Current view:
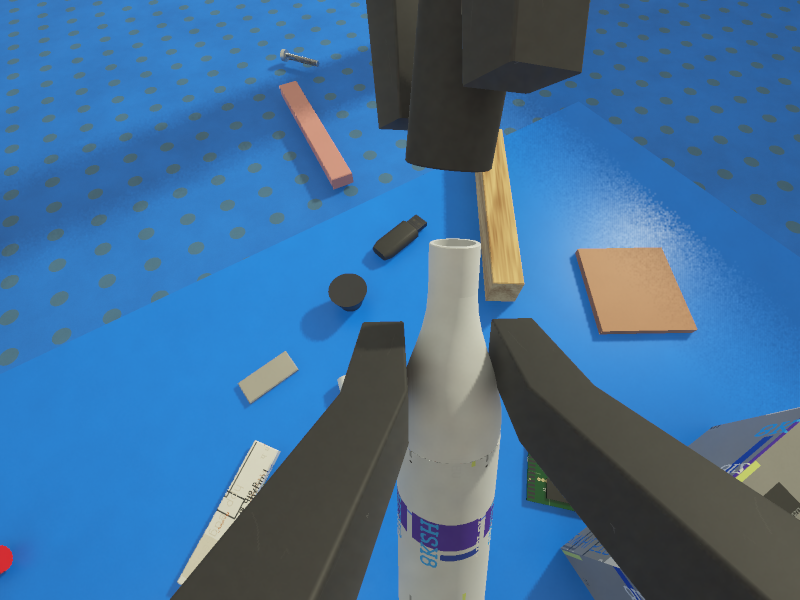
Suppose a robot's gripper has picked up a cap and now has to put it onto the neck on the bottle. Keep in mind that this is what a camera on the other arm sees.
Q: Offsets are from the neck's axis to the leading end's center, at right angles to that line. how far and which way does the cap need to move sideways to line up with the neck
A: 1.9 mm right

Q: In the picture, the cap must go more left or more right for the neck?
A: More right

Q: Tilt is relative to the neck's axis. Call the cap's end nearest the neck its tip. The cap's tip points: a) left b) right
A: a

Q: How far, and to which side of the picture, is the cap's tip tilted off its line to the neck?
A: 6° to the left

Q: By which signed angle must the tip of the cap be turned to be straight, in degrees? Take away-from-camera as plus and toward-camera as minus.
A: -8°

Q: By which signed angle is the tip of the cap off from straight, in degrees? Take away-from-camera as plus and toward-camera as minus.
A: +8°
